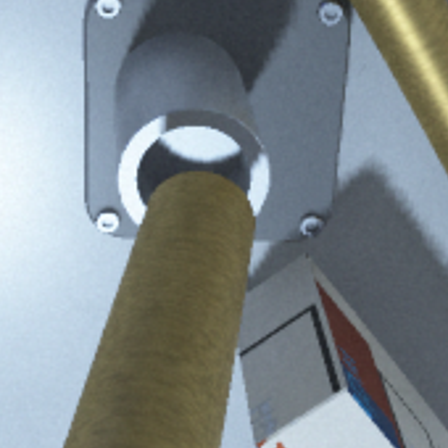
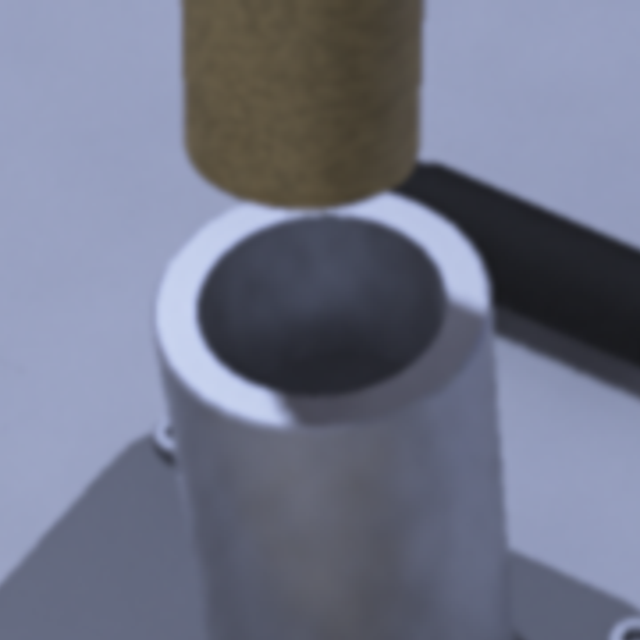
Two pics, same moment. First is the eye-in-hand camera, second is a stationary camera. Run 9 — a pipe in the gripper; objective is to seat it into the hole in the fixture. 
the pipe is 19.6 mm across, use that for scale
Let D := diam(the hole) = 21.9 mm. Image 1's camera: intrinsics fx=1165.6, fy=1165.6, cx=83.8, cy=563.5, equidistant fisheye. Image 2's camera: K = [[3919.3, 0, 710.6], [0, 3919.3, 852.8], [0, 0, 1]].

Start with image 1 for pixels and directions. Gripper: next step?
Swing the pipe's tail end 10° right, pivoting on its leading end. Then guide it straight in.
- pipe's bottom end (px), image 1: (200, 221)
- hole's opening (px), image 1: (193, 179)
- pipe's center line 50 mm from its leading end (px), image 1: (162, 372)
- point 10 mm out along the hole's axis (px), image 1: (197, 200)
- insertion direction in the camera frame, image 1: [0.02, -0.67, 0.74]
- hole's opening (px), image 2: (321, 303)
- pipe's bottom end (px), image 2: (302, 141)
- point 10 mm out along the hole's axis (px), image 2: (311, 221)
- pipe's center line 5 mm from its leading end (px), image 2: (302, 90)
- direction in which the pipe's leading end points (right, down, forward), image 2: [-0.08, 0.70, 0.71]
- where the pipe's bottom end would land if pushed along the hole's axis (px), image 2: (321, 302)
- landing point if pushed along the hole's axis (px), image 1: (193, 179)
